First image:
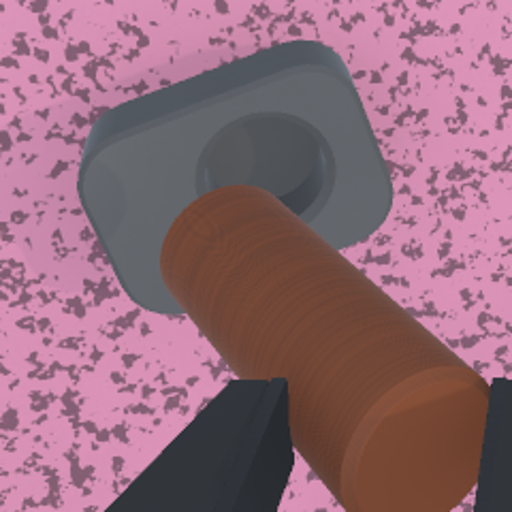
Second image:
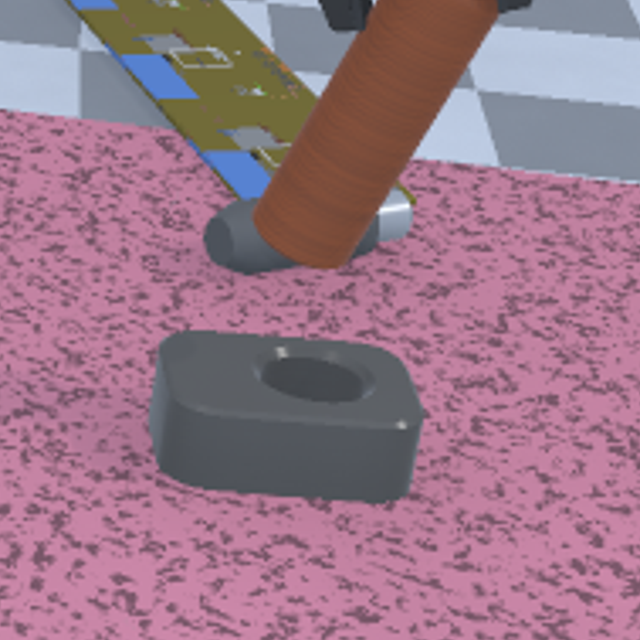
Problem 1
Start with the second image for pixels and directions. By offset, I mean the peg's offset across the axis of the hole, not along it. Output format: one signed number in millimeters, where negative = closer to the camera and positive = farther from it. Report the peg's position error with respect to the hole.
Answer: 1
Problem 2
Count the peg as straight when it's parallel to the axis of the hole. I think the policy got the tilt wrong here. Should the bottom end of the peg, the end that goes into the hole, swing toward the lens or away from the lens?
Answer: toward
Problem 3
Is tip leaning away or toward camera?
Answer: away
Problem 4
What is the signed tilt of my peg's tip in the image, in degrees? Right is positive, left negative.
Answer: -19°
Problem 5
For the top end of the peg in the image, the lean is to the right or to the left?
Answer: right
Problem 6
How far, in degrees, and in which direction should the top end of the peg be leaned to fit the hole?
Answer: 19° to the left
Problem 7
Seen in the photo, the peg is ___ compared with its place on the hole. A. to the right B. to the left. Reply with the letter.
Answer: B
